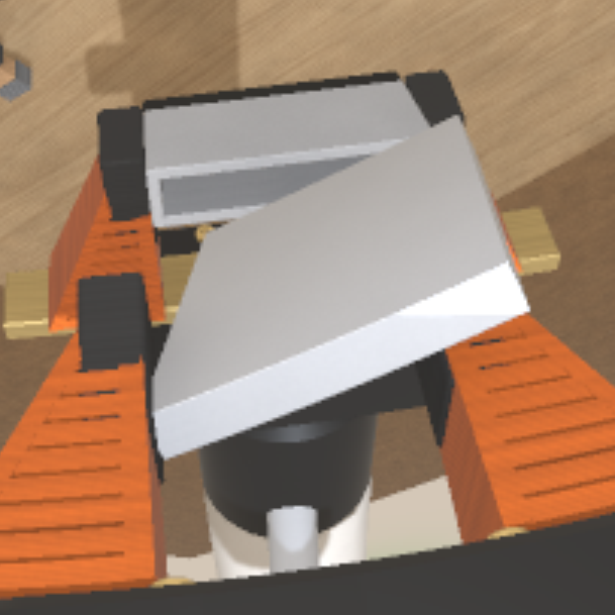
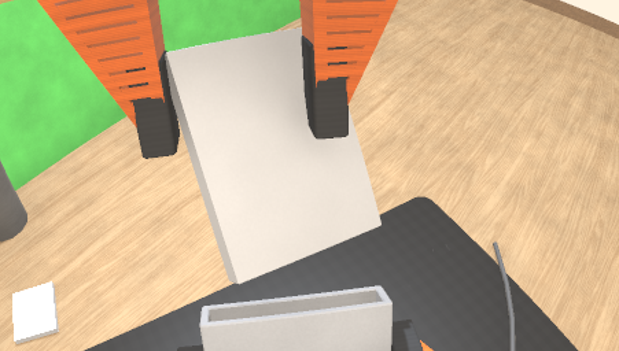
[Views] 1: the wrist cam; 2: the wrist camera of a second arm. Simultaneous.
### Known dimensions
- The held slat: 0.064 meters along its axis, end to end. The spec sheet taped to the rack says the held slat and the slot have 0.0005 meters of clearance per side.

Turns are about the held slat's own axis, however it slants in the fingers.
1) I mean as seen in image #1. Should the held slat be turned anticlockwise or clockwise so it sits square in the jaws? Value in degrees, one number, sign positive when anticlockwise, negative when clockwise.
-22
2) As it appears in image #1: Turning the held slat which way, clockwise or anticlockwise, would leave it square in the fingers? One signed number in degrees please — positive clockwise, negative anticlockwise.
+22
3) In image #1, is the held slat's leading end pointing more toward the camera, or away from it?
away
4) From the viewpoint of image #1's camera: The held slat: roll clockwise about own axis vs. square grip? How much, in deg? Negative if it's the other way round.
-22
